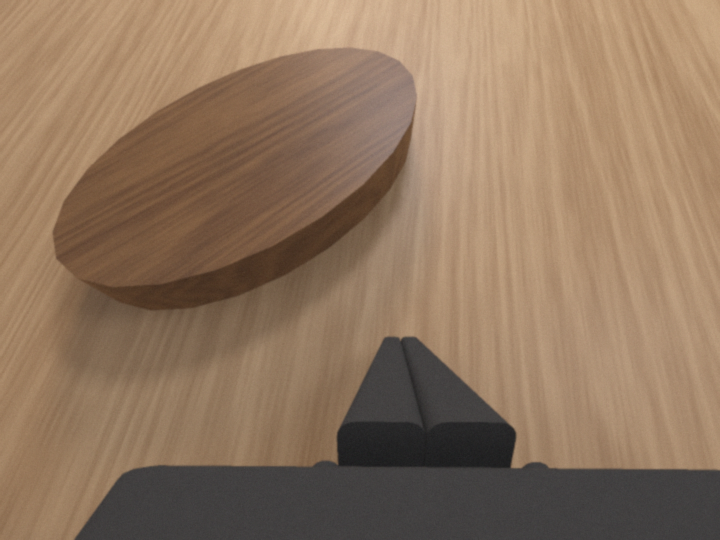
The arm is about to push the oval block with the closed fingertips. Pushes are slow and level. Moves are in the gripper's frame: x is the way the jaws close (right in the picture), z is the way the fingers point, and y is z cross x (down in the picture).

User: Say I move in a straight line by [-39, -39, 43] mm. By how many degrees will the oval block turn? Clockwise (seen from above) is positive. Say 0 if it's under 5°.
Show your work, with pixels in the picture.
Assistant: The push goes from [399, 356] to [294, 207].
In the picture, it goes mostly up.
The center of mass is at [261, 165]. Projected to the push's height, it's at [263, 171].
The push's line passes through the center of mass.
Pushing up, through the center of mass, slides it with almost no turn.
Answer: 0
